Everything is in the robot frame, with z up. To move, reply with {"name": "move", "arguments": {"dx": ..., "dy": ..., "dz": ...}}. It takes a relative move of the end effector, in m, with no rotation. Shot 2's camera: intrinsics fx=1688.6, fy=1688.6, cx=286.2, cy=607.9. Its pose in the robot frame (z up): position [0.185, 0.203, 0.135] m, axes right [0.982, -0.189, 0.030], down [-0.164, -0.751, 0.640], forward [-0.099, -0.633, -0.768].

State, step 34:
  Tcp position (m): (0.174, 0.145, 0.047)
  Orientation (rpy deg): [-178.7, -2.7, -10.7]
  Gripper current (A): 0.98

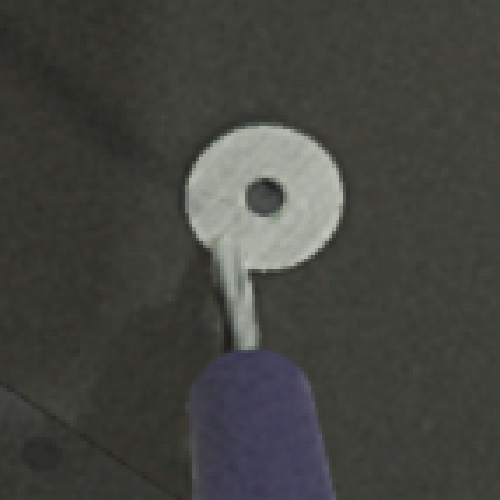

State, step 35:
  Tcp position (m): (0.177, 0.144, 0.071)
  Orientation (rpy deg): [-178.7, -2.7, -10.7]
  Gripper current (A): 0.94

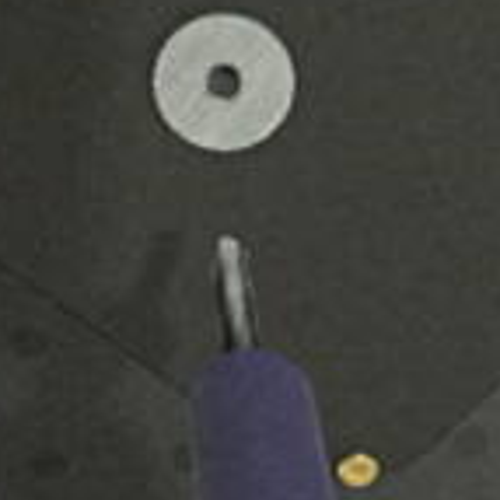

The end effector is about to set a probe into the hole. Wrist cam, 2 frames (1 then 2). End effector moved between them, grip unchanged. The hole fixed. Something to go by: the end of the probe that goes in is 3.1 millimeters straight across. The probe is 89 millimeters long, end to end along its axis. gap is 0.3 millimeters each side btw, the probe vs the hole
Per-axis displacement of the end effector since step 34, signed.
(0.003, -0.001, 0.024)
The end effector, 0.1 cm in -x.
{"name": "move", "arguments": {"dx": -0.001, "dy": 0.000, "dz": 0.000}}
